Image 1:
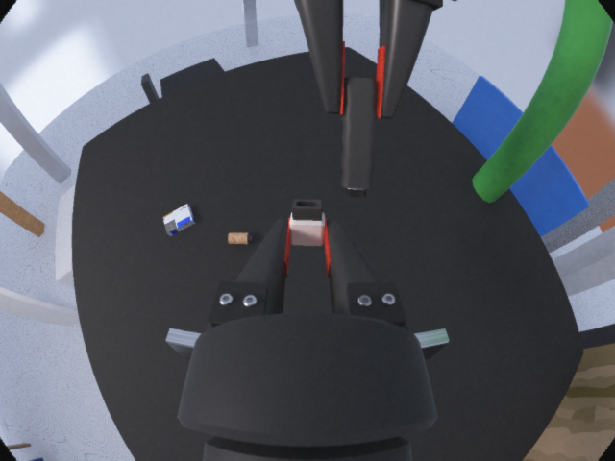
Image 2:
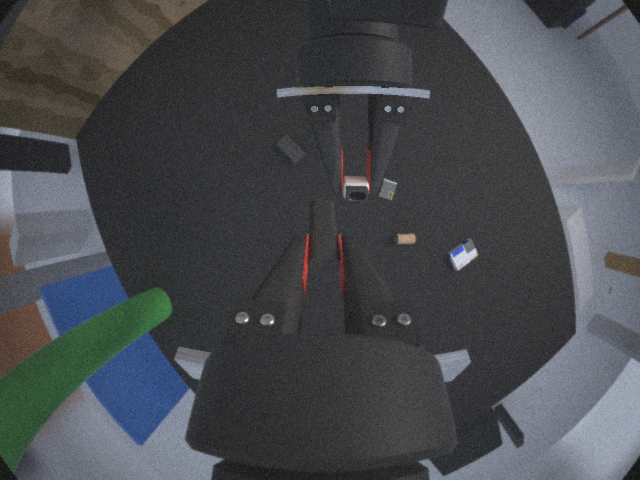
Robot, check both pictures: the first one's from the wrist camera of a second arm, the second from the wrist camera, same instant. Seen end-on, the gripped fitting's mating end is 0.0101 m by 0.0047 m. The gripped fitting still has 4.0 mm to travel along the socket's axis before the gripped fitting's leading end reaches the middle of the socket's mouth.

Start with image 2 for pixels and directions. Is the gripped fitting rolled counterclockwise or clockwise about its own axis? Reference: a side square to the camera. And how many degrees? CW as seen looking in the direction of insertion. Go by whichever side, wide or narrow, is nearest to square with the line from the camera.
7° clockwise

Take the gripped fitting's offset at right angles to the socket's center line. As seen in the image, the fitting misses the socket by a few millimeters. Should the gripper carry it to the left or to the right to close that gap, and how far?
To the right, 25 mm

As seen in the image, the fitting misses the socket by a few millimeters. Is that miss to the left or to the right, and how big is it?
To the left, 25 mm

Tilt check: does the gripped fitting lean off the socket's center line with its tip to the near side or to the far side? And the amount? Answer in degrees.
5° to the near side

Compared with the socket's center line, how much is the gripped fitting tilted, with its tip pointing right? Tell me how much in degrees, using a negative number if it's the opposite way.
-1

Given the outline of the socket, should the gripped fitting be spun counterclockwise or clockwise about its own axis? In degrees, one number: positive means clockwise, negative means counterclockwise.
-4

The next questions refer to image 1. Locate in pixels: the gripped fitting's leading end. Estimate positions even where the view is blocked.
[356, 195]

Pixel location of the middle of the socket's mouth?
[307, 203]

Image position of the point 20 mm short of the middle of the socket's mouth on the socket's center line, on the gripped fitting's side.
[307, 166]

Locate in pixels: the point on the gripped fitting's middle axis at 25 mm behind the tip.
[358, 147]

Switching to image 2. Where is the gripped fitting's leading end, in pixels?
[321, 202]

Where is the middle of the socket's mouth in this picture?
[357, 196]

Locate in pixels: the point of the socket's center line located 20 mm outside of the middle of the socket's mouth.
[361, 210]

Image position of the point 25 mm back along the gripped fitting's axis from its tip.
[322, 225]

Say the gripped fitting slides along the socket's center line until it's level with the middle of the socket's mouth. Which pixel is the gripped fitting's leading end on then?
[321, 199]

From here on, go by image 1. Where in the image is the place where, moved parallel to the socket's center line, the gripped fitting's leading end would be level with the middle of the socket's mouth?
[355, 202]

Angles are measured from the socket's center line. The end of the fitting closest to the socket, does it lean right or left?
It leans right.

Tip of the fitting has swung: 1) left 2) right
2
